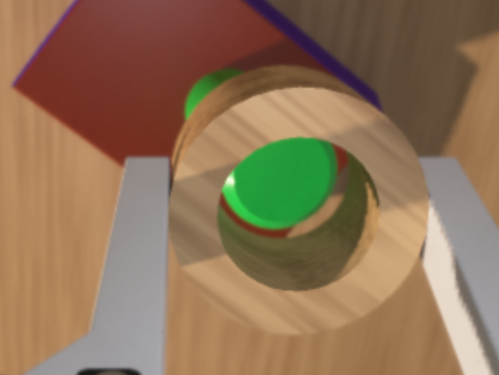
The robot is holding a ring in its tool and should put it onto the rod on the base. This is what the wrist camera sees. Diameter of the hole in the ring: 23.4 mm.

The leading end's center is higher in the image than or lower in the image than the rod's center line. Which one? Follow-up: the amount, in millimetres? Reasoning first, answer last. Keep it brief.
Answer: Leading end at [280, 174], rod at [282, 175]
Gap along the axis ≈ 9.7 mm
Pushed straight on, it lands at [268, 159]
Its miss has a component of 16.4 px toward the top of the picture
Scale that way ≈ 5.23 px/mm
Offset = 16.4 / 5.23 = 3.1 mm
Final answer: 3.1 mm higher
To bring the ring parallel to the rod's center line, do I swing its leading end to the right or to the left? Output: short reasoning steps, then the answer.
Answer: Leading end at [280, 174]
20 mm back along its center line: [296, 211]
If it were straight, that would be at [312, 211]
The difference has a component of 15.4 px to the left
At about 6.68 px/mm, that's 15.4 / 6.68 = 2.3 mm
Its rear end leans asin(2.3 / 20) = 7° that way, so its leading end points to the right
Final answer: Left
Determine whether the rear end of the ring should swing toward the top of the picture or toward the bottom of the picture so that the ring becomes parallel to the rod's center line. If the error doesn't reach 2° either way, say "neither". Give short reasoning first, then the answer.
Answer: Leading end at [280, 174]
20 mm back along its center line: [296, 211]
If it were straight, that would be at [312, 211]
The difference has a component of 0.1 px toward the top of the picture
At about 6.49 px/mm, that's 0.1 / 6.49 = 0.0 mm
Its rear end leans asin(0.0 / 20) = 0° that way
Final answer: neither
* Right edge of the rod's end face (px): [329, 174]
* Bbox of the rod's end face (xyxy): [233, 127, 329, 222]
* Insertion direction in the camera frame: [-0.12, -0.25, 0.96]
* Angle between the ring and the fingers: 20°
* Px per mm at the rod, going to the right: 5.3
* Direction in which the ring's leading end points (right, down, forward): [0.00, -0.25, 0.97]
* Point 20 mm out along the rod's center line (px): [311, 210]
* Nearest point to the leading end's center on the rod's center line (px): [295, 191]
